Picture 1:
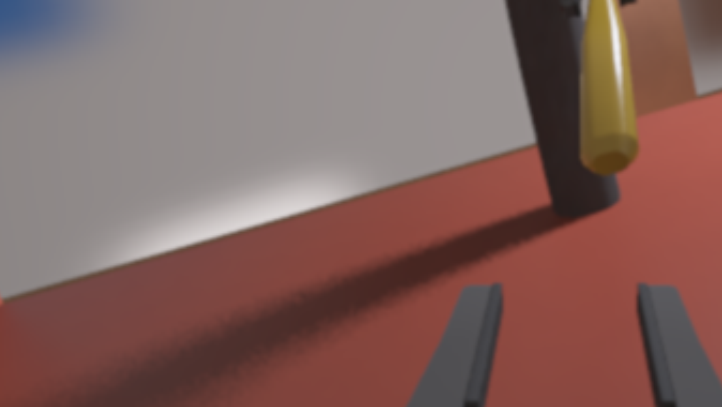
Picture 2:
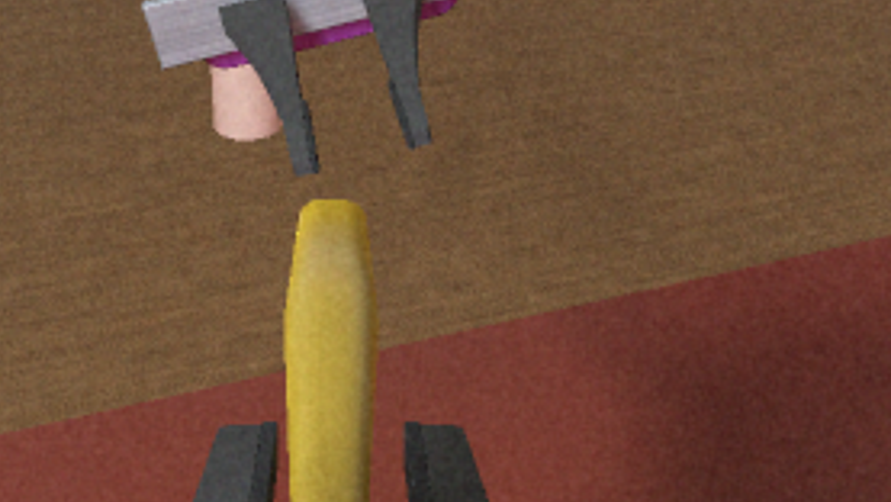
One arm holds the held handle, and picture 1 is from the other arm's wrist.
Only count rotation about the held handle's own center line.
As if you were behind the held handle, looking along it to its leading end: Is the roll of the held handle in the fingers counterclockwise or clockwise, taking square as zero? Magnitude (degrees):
3.0° clockwise
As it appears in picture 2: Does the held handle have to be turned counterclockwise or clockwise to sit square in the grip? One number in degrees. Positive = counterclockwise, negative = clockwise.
3.0
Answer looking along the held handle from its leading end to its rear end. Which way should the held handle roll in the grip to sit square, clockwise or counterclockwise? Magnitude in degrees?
3.0° clockwise
